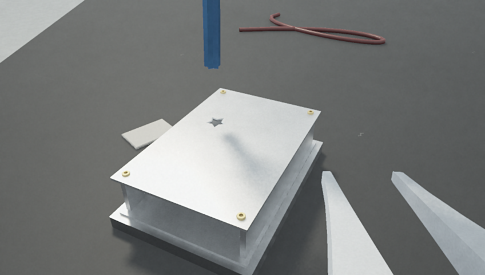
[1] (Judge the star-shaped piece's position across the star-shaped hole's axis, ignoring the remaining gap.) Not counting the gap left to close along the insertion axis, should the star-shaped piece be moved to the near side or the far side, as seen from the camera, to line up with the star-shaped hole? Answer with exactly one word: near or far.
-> near

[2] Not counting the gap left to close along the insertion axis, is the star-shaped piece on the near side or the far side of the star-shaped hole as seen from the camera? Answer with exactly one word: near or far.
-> far

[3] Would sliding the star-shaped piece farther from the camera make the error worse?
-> Yes

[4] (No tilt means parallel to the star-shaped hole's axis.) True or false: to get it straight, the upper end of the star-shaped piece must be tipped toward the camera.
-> True

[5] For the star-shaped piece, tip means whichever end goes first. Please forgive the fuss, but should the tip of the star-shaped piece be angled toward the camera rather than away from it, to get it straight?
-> No

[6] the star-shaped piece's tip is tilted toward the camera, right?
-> yes

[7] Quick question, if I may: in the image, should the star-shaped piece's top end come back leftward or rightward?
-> It should come back 2° leftward.

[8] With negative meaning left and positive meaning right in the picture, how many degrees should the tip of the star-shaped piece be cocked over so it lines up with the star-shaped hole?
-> 2°

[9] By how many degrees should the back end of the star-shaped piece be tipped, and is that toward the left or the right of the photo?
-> 2°, toward the left.
